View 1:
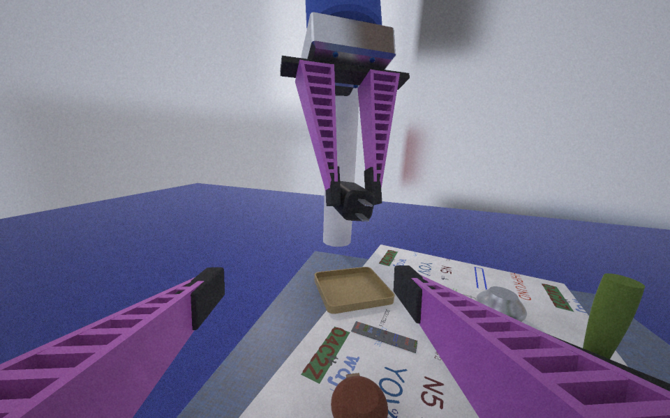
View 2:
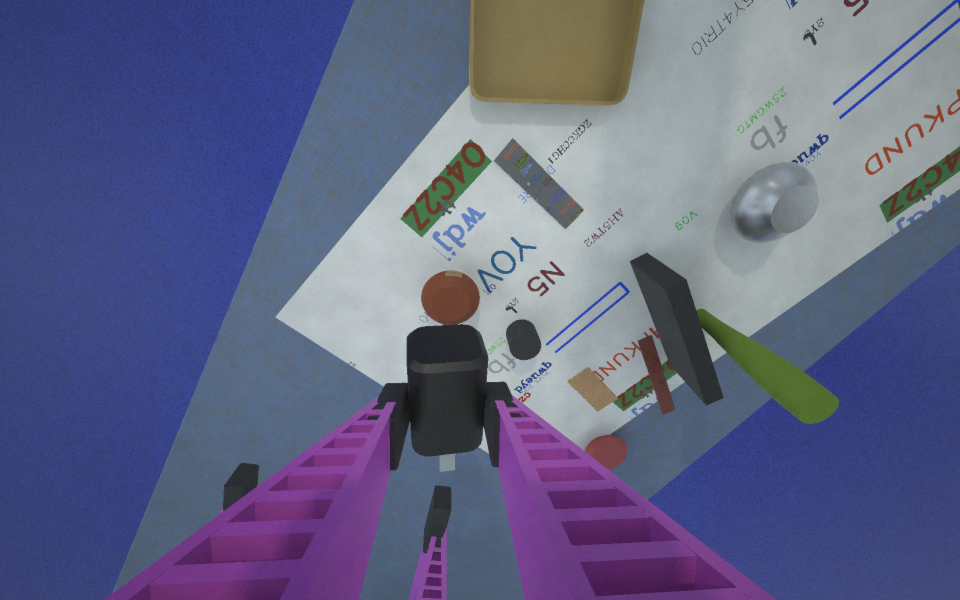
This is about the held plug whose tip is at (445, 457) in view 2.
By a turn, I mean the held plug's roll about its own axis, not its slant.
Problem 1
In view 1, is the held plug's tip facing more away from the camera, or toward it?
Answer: toward

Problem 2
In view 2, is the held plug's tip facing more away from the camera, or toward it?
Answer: away

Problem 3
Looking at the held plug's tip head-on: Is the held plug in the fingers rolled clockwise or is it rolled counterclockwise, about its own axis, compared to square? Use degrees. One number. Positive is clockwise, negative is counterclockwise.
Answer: 6
